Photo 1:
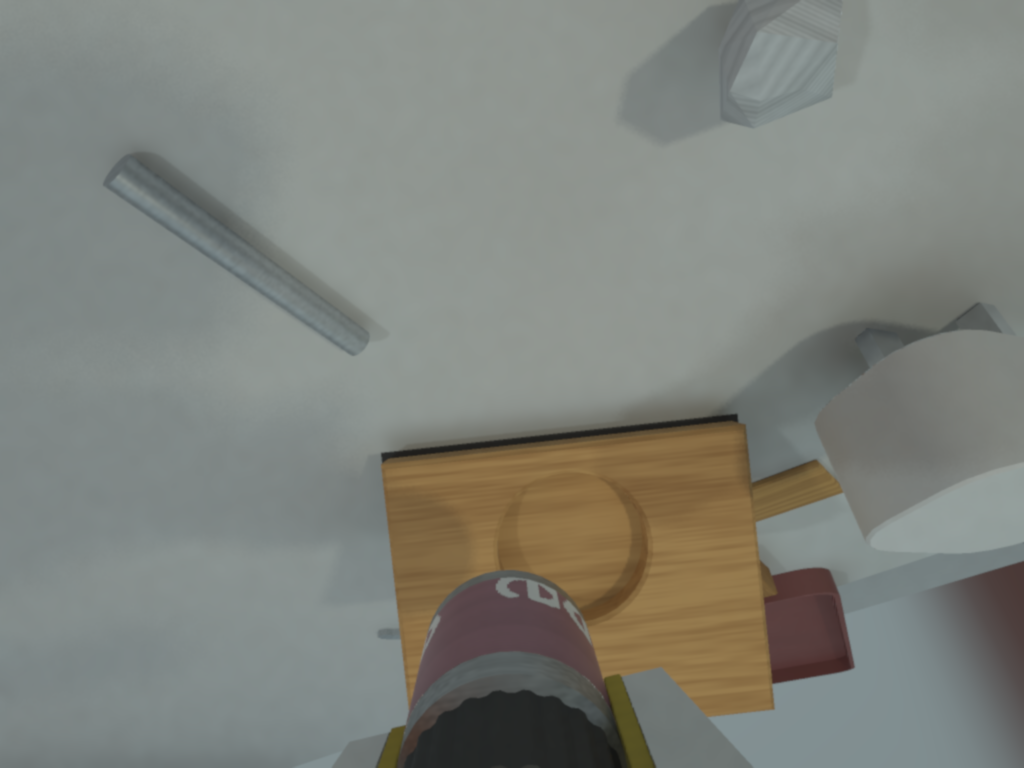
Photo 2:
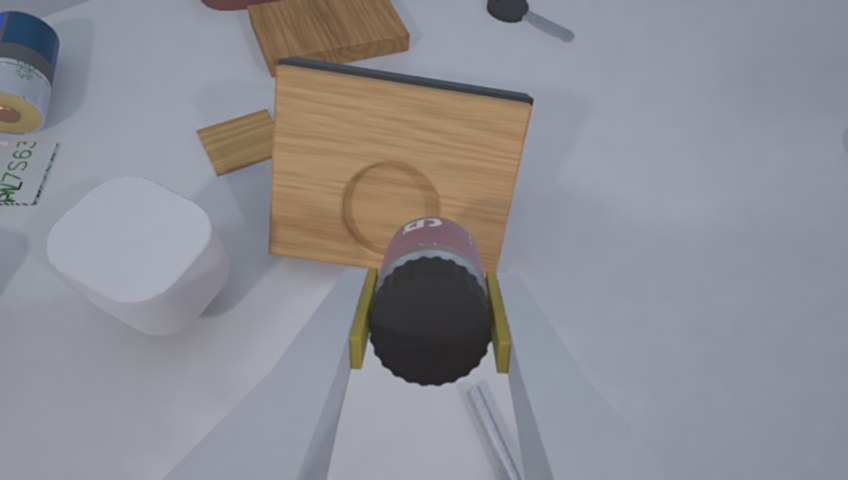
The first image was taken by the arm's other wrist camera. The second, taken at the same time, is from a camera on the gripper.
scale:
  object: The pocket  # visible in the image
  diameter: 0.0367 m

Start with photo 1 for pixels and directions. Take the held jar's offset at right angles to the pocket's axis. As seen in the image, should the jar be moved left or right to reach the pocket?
Right
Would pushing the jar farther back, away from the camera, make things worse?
Yes
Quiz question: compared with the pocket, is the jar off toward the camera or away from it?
Away from it
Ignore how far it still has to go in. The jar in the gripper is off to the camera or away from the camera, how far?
Away from the camera, 1 mm.
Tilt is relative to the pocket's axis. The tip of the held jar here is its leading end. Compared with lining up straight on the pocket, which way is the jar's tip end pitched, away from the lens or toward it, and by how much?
Toward the lens, 4°
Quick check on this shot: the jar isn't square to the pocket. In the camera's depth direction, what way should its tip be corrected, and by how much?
Away from the camera, 4°
